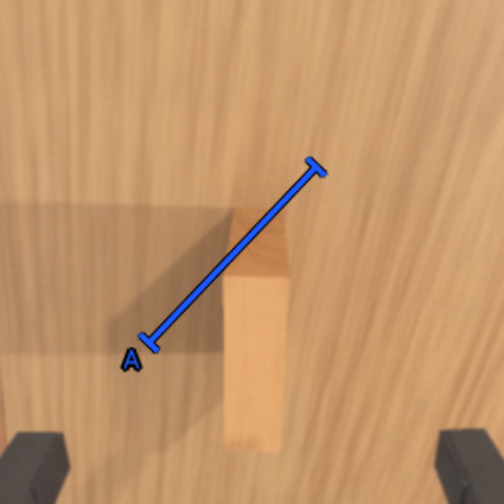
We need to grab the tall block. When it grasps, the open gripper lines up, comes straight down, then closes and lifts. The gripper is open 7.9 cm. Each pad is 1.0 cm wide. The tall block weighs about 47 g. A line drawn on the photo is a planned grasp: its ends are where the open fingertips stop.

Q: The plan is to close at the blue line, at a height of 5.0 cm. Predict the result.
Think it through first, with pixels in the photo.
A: Open fingertips: (149, 342) and (316, 167)
Way in: clear.
The fingers overlap it by 1.1 cm from their tips.
They meet a corner or a slope.
That's too steep for friction to hold.
Answer: It slips out as the fingers close.
